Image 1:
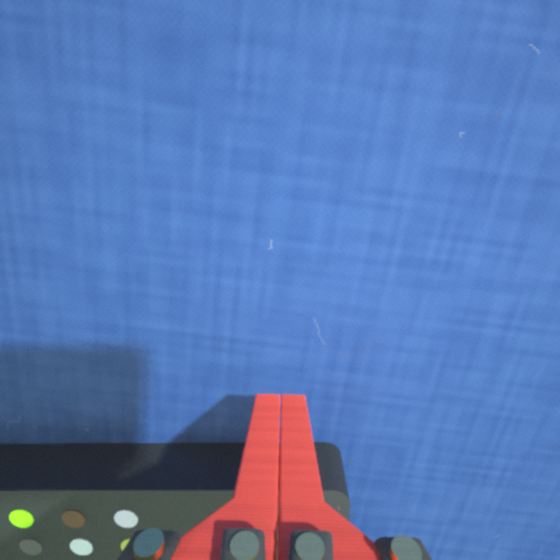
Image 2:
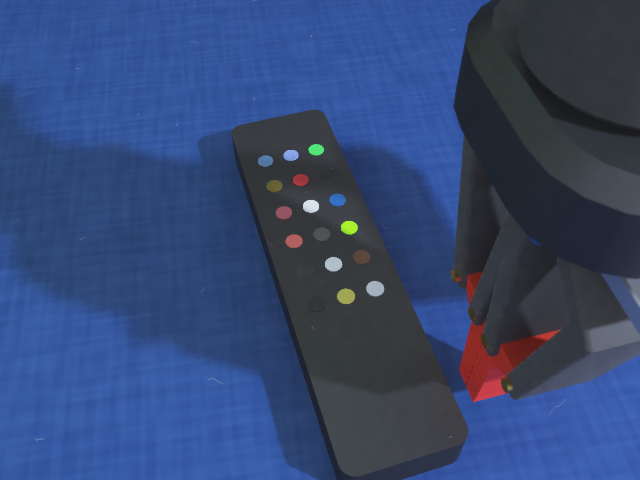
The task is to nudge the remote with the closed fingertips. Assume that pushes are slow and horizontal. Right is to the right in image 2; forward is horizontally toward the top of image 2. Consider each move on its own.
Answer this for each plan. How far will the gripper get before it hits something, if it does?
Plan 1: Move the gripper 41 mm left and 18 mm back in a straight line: About 7 mm
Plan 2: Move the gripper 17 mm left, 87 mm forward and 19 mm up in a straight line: All the way
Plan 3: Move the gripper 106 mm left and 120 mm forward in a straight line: About 16 mm
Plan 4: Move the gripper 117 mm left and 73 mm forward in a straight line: About 10 mm
